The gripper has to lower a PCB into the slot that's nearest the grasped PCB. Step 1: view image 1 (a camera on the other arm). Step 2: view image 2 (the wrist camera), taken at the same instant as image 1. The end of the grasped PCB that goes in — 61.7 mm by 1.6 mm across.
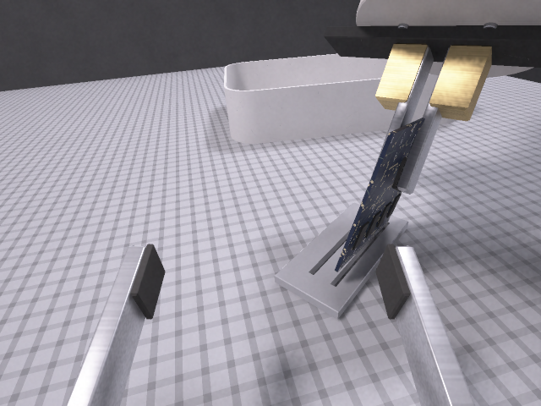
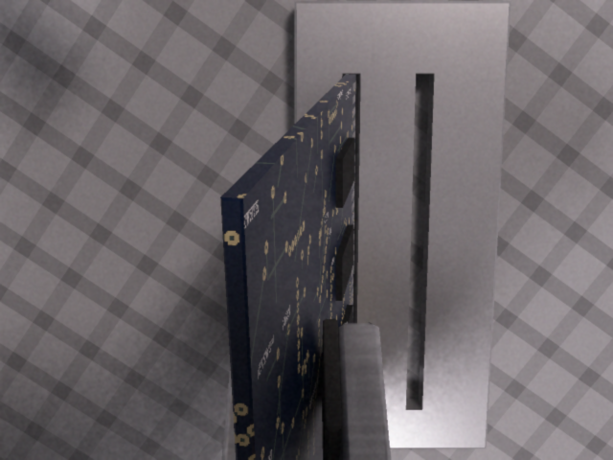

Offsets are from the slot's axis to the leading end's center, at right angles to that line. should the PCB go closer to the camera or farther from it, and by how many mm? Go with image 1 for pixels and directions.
farther from the camera, 1 mm
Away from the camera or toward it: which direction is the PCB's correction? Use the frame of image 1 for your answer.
Away from the camera.
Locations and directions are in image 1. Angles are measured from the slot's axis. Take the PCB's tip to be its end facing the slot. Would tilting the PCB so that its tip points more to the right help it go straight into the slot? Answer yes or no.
yes
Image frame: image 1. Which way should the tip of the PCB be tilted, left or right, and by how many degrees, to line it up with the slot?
Right, 13 degrees
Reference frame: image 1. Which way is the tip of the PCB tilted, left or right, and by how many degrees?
Left, 13 degrees
